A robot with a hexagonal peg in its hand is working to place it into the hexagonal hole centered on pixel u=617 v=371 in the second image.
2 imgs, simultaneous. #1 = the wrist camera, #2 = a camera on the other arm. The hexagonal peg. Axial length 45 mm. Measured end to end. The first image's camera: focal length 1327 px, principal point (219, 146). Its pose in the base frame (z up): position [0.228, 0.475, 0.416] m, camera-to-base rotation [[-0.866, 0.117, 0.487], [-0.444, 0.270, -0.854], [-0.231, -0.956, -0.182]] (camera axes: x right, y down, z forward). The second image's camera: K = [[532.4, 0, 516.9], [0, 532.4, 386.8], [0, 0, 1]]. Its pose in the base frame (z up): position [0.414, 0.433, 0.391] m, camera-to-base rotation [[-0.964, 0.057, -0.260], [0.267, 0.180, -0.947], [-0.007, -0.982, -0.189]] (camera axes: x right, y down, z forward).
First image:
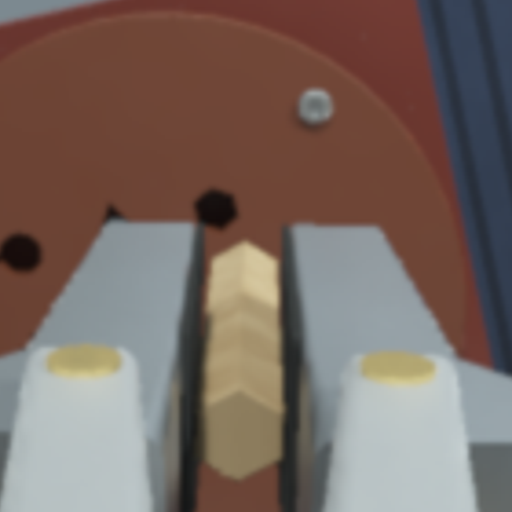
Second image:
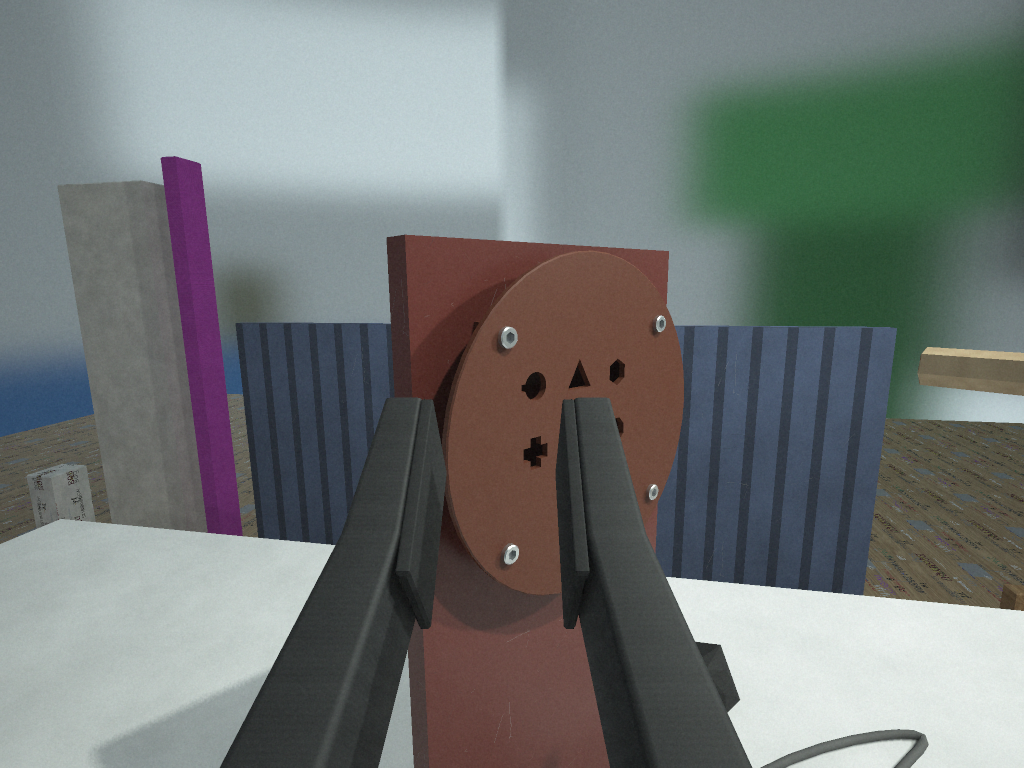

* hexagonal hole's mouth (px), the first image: (215, 210)
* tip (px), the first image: (244, 276)
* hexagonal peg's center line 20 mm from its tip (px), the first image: (242, 334)
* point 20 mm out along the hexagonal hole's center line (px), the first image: (212, 241)
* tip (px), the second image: (922, 365)
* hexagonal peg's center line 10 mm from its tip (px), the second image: (984, 371)
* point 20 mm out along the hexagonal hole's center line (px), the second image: (673, 380)
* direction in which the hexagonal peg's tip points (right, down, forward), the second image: [-0.66, -0.13, 0.74]
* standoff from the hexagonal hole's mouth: 75.2 mm
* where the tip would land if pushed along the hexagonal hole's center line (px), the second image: (633, 340)
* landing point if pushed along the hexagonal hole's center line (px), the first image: (246, 148)
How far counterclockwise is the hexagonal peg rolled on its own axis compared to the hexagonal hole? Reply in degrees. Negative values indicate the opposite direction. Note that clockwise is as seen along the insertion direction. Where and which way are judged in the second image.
-14
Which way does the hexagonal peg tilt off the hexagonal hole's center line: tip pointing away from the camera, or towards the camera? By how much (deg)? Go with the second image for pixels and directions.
0°
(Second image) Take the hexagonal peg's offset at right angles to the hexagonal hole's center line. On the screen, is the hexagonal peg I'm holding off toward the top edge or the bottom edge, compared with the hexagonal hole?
top
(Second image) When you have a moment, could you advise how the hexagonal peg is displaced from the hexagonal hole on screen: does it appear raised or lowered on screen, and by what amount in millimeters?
Raised, 10.4 mm
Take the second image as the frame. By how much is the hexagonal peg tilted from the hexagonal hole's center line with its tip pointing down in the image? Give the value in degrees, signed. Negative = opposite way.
0
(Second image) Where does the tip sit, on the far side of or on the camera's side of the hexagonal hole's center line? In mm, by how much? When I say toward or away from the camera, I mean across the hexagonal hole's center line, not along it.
6.0 mm to the far side
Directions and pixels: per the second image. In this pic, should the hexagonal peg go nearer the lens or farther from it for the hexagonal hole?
Nearer
